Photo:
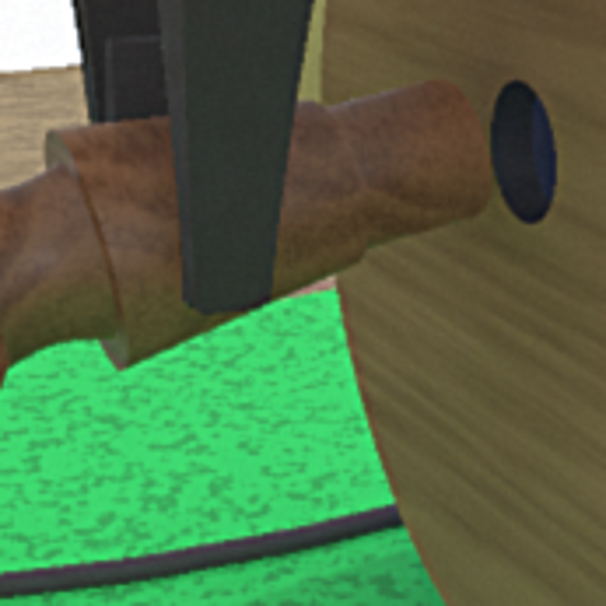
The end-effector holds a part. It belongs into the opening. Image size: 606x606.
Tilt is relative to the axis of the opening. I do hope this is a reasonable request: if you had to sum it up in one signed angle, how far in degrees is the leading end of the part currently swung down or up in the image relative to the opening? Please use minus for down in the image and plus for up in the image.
+8°
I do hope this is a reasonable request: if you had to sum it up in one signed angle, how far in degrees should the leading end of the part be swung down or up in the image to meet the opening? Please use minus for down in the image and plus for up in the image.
-8°
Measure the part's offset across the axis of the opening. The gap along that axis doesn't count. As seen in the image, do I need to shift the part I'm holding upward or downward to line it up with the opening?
downward
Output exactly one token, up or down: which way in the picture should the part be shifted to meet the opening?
down
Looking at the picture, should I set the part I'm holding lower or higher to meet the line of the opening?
lower
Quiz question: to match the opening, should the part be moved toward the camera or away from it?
Toward it
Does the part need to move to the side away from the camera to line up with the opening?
No
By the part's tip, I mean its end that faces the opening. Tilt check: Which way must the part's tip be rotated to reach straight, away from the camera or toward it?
The tip must be rotated 2° away from the camera.
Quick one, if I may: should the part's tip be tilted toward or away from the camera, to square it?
Away
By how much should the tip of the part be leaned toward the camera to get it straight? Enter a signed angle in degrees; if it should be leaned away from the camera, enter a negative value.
-2°
